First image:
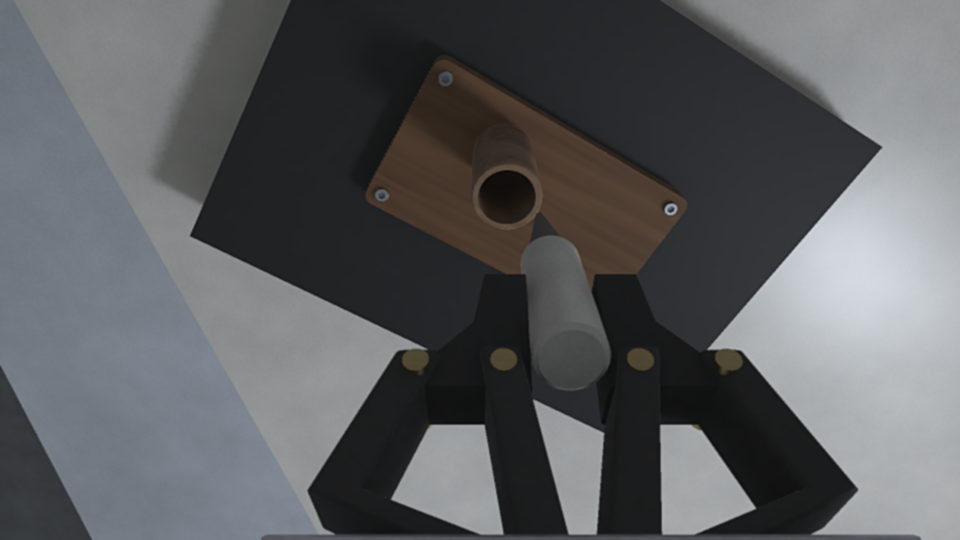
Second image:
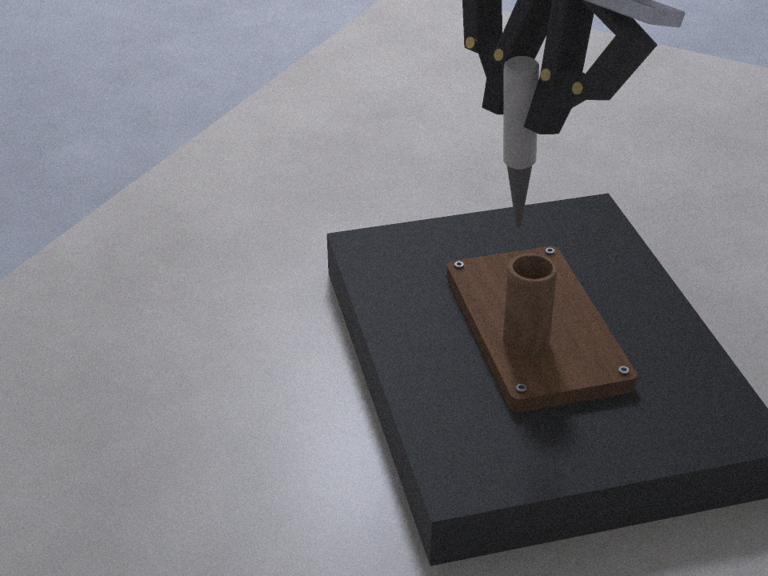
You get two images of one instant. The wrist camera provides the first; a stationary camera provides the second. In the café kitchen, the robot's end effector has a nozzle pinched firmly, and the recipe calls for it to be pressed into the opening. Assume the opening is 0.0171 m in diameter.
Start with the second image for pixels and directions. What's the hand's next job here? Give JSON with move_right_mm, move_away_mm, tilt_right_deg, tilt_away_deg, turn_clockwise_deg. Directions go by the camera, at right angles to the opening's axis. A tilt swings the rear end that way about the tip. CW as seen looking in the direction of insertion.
{"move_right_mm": 7.5, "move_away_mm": -3.5, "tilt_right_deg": 3, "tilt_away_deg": 4, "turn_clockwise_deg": 0}
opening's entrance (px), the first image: (506,197)
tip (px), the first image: (539,216)
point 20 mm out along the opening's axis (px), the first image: (509,224)
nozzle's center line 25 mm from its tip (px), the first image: (546,249)
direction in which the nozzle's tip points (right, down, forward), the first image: [0.01, -0.38, 0.92]
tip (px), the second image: (518,225)
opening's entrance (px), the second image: (532,267)
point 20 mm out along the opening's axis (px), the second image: (536,228)
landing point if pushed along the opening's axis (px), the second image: (515,260)
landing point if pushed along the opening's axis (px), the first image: (534,191)
